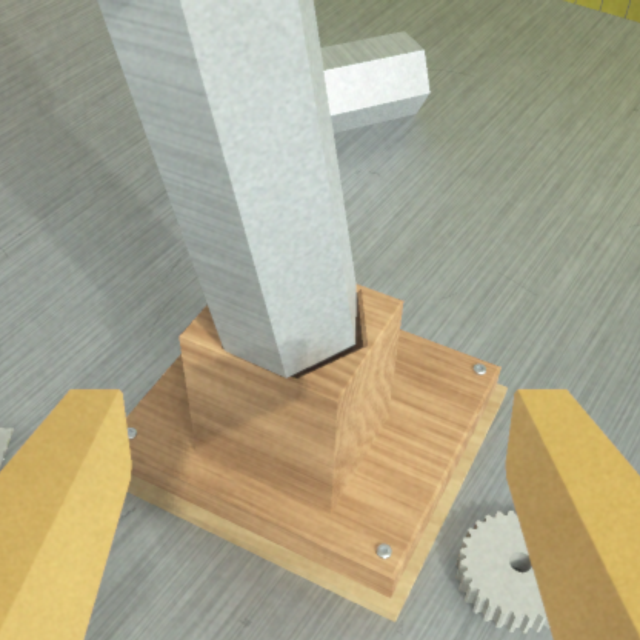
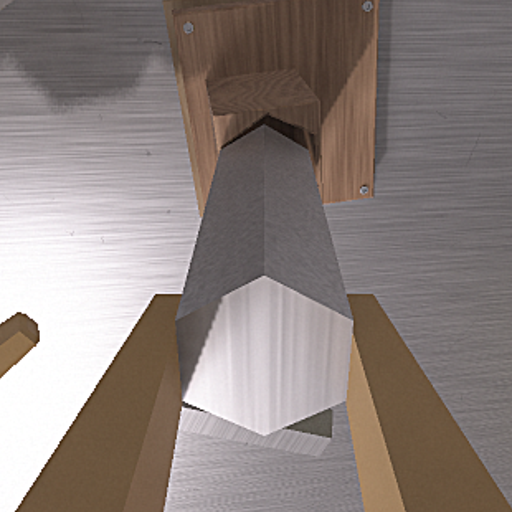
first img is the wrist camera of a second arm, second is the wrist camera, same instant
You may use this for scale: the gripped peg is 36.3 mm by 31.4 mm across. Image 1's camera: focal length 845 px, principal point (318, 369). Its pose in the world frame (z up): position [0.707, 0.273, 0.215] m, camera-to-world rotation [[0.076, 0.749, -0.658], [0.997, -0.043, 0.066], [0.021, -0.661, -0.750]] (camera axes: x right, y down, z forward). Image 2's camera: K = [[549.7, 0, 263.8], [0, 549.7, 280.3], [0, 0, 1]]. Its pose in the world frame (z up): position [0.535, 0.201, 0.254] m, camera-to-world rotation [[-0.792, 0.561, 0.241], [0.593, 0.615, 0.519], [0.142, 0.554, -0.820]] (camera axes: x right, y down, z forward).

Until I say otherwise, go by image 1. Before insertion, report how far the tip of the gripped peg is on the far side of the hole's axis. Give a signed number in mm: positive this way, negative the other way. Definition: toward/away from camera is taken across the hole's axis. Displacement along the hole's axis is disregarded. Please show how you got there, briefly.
Image 1: leading end at (291, 318), hole at (293, 317)
Image 2: leading end at (264, 174), hole at (271, 166)
Let g be the gap along the axis, d the offset away from image 1's camera, and s the offset to the right in image 1
s ≈ -0.6 mm
In image 1 it looks -0.2 mm out along the axis: 0.71 g + 0.71 d = -0.2
In image 2 it looks -3.6 mm across the axis (right is positive): 0.98 d + 0.22 s = -3.6
Solving: g = 3.3 mm, d = -3.5 mm
Final answer: -3.5

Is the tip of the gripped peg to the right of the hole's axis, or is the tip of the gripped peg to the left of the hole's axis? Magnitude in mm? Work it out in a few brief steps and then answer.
Leading end at (291, 318), hole at (293, 317)
Gap along the axis ≈ 3.3 mm
Pushed straight in, it lands at (291, 327)
Its miss has a component of 2.4 px to the left
Scale that way ≈ 4.04 px/mm
Offset = 2.4 / 4.04 = 0.6 mm
Final answer: 0.6 mm left

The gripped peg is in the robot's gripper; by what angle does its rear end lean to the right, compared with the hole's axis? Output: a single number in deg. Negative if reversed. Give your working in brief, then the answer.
Leading end at (291, 318)
50 mm back along its center line: (250, 152)
If it were straight, that would be at (290, 140)
The difference has a component of 40.5 px to the left
At about 5.06 px/mm, that's 40.5 / 5.06 = 8.0 mm
Its rear end leans asin(8.0 / 50) = 9° that way, so its leading end points to the right
Final answer: -9

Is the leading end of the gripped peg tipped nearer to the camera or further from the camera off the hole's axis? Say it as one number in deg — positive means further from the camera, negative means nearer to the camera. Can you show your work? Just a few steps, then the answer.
If it were straight, the gripped peg would be seen about 45° from end-on
It's seen about 42° from end-on
Its rear end leans 45 - 42 = 3° nearer to the camera, so its leading end points further from the camera
Final answer: 3

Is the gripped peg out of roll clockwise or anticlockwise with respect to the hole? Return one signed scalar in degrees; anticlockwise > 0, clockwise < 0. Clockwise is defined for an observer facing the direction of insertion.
-5

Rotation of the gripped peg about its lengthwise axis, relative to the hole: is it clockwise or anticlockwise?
Clockwise
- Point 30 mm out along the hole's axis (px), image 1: (293, 221)
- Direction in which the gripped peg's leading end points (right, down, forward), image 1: [0.14, 0.60, 0.79]
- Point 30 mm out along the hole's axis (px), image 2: (286, 202)
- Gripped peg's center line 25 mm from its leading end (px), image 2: (264, 198)
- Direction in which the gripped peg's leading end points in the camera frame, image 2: [0.00, -0.48, 0.88]
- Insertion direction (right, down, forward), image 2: [-0.14, -0.55, 0.82]
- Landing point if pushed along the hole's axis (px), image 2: (262, 171)
